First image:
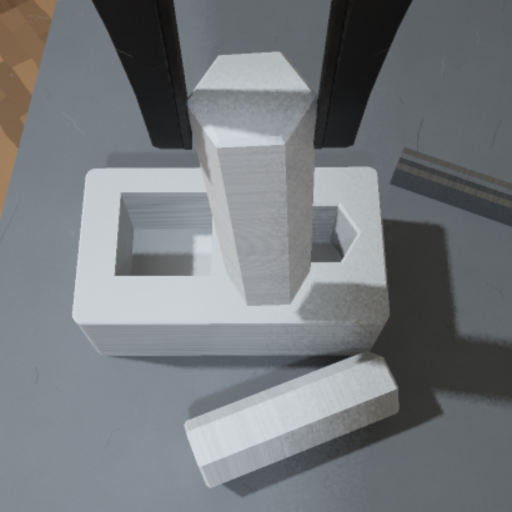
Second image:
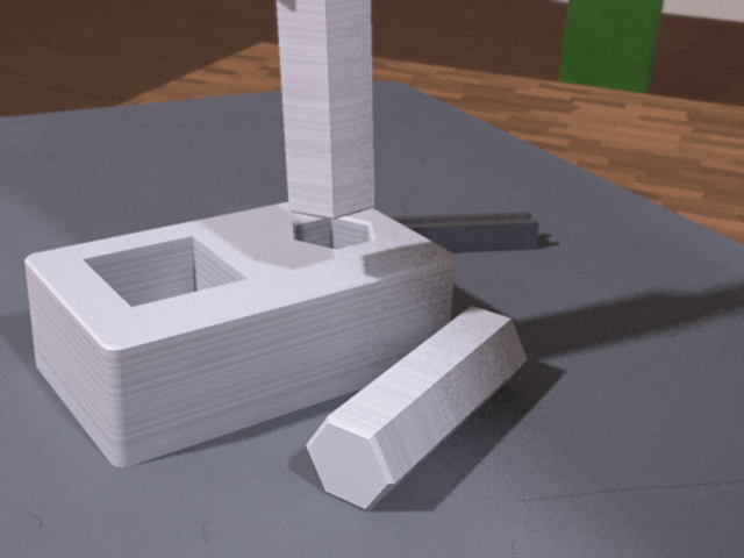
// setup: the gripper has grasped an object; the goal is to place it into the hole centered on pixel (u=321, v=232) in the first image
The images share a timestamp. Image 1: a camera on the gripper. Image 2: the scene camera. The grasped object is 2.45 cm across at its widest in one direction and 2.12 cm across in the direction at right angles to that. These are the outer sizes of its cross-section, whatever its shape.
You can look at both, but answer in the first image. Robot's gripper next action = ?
Tilt the object's upper end 4° right, pivoting on its bottom. Shift the object 15 mm right and 29 mm farther from the camera. Then slide it straight in.
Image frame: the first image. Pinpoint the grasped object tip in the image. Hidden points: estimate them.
(268, 273)
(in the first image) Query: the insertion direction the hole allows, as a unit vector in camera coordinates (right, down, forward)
[0.01, 0.31, 0.95]
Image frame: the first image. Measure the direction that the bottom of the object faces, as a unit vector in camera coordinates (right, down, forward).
[0.08, 0.32, 0.94]
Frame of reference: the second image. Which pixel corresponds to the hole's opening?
(333, 230)
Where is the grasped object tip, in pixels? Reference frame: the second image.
(330, 202)
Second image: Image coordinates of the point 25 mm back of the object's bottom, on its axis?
(326, 107)
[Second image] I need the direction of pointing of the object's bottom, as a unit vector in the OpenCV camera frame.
[0.02, 0.89, 0.45]
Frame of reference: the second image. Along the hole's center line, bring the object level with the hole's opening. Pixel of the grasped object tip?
(328, 278)
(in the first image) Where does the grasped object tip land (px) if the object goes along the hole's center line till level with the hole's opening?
(267, 303)
